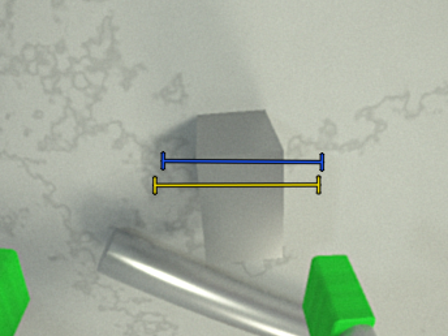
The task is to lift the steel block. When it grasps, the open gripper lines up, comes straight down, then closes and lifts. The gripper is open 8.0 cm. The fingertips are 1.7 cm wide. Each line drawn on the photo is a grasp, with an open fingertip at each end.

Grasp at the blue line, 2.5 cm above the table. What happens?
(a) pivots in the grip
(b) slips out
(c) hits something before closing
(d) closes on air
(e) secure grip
e
